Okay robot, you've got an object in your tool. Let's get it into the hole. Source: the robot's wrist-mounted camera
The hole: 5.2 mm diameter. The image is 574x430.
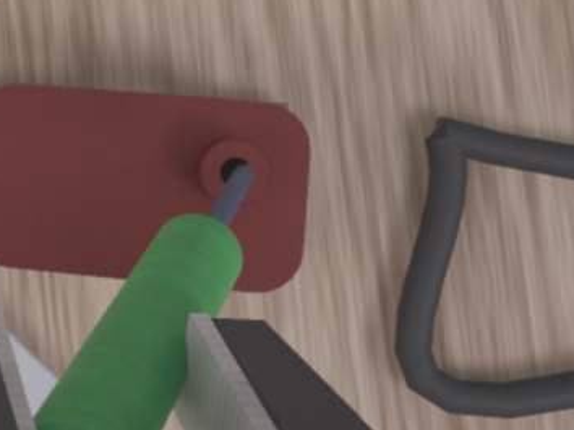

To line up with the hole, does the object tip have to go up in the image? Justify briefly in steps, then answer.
Tip at [248, 166], hole at [236, 172]
Gap along the axis ≈ 11.3 mm
Pushed straight in, it lands at [237, 164]
Its miss has a component of 8.0 px up in the image
Scale that way ≈ 5.91 px/mm
Offset = 8.0 / 5.91 = 1.4 mm
Answer: No
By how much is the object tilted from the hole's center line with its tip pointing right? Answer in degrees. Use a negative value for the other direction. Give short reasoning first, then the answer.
Tip at [248, 166]
50 mm back along its center line: [175, 292]
If it were straight, that would be at [321, 175]
The difference has a component of 141.2 px left
At about 8.58 px/mm, that's 141.2 / 8.58 = 16.5 mm
Its rear end leans asin(16.5 / 50) = 19° that way, so its tip points right
Answer: 19
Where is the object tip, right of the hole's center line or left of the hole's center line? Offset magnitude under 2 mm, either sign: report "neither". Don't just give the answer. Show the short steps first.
Tip at [248, 166], hole at [236, 172]
Gap along the axis ≈ 11.3 mm
Pushed straight in, it lands at [237, 164]
Its miss has a component of 1.4 px right
Scale that way ≈ 6.18 px/mm
Offset = 1.4 / 6.18 = 0.2 mm
Answer: neither
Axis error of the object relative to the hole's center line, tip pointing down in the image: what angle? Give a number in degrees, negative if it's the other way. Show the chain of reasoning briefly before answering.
Tip at [248, 166]
50 mm back along its center line: [175, 292]
If it were straight, that would be at [321, 175]
The difference has a component of 122.3 px down in the image
At about 8.21 px/mm, that's 122.3 / 8.21 = 14.9 mm
Its rear end leans asin(14.9 / 50) = 17° that way, so its tip points up in the image
Answer: -17
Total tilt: 26 degrees
